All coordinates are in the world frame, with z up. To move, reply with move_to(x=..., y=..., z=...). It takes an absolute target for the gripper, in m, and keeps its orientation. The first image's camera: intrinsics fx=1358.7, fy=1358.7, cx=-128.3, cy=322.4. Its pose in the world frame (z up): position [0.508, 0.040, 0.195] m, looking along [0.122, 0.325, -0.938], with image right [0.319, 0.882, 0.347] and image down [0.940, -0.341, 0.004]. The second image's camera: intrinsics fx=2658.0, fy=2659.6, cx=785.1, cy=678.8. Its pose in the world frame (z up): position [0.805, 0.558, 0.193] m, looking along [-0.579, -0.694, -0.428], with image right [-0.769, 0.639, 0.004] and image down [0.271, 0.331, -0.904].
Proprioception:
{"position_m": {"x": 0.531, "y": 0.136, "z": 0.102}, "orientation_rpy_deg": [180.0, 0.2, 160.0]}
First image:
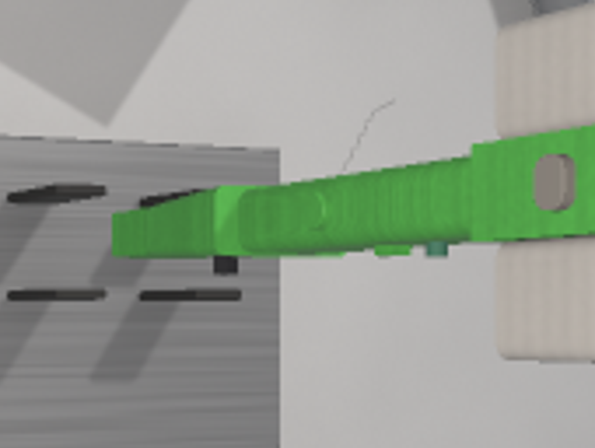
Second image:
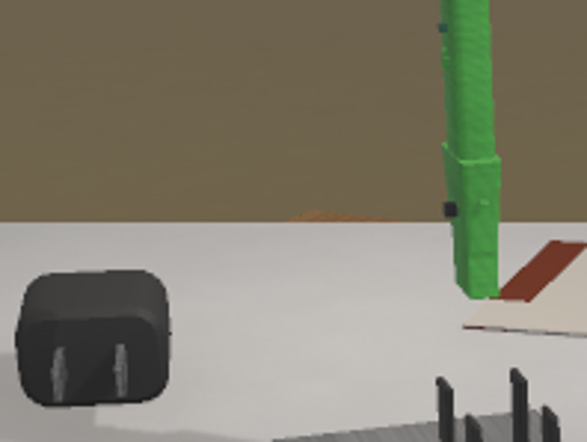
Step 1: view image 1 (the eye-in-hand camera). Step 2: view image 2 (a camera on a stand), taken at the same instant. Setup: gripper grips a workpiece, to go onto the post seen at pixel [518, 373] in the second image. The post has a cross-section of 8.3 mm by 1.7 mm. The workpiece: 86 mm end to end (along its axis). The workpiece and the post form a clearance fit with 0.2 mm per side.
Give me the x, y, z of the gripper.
{"x": 0.531, "y": 0.136, "z": 0.102}

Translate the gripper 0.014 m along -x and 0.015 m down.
move_to(x=0.517, y=0.136, z=0.087)
